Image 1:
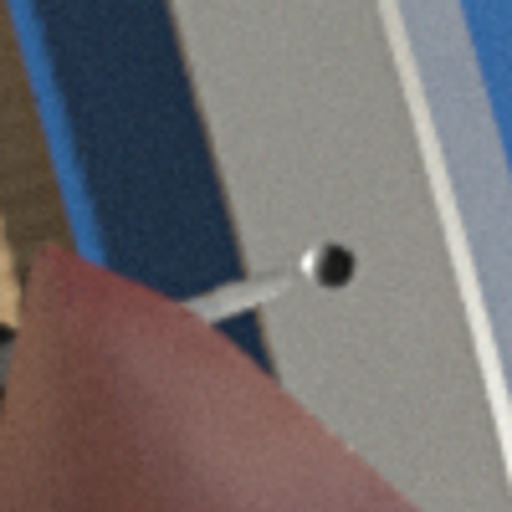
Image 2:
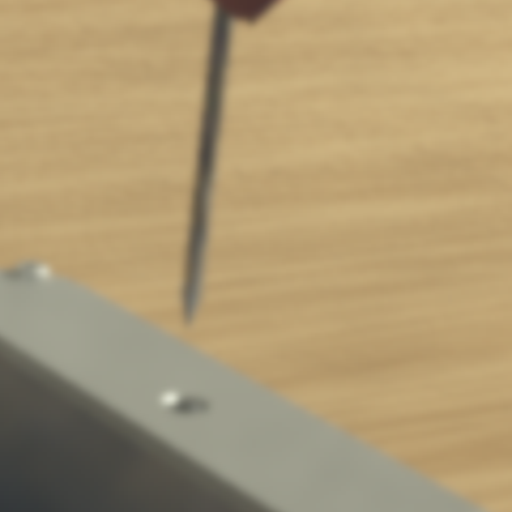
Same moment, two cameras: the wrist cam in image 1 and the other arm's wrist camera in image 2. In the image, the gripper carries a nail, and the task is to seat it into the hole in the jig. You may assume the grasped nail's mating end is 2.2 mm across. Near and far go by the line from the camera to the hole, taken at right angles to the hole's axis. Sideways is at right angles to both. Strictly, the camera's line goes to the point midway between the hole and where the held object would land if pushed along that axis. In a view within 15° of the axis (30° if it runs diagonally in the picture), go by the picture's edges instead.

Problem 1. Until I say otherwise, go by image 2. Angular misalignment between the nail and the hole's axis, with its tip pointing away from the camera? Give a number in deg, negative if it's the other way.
0.0
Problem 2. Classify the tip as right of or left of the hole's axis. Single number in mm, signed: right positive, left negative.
-0.6
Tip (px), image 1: (292, 275)
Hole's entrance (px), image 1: (331, 266)
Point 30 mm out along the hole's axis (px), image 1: (199, 318)
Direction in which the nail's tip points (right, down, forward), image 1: [0.49, -0.10, 0.87]
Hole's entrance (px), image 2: (185, 404)
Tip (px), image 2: (188, 326)
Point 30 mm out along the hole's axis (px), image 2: (216, 131)
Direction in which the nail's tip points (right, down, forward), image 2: [-0.03, 0.93, 0.37]
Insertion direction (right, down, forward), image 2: [-0.03, 0.93, 0.37]
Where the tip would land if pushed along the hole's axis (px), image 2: (179, 403)
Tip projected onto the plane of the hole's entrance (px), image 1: (325, 262)
